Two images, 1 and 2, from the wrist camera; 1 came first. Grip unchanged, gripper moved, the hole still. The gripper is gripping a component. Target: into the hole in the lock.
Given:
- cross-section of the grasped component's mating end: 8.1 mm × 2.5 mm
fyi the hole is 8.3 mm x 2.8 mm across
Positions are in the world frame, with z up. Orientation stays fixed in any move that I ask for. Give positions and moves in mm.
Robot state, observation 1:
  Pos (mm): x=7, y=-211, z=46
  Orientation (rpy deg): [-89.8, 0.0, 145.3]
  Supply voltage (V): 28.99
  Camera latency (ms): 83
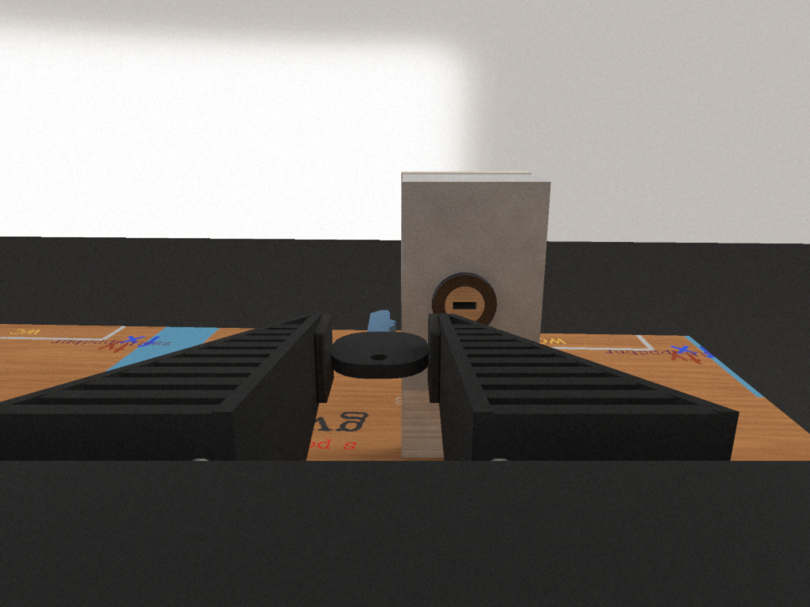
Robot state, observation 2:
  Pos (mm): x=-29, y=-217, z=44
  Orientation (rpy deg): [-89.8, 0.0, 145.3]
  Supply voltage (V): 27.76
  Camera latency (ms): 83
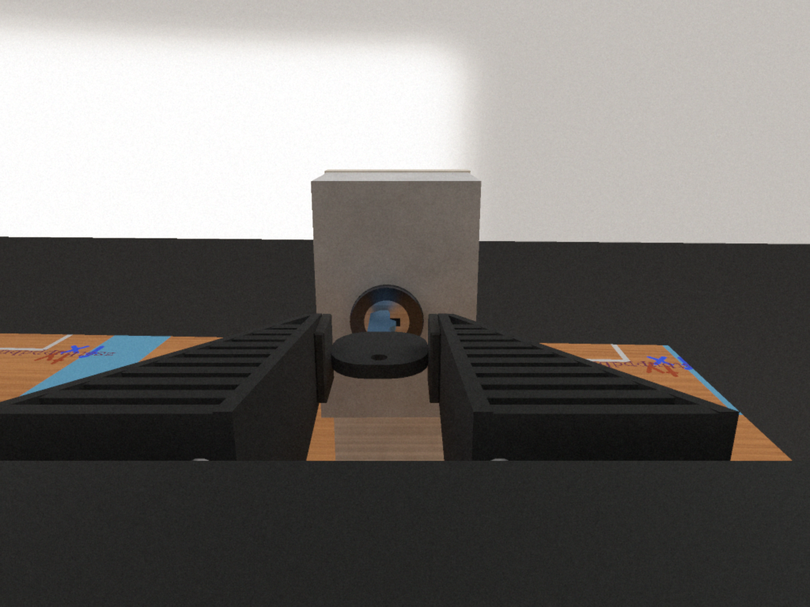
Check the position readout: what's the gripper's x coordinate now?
-29

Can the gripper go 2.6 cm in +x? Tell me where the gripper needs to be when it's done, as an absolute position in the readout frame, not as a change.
x=-3, y=-217, z=44

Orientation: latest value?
[-89.8, 0.0, 145.3]
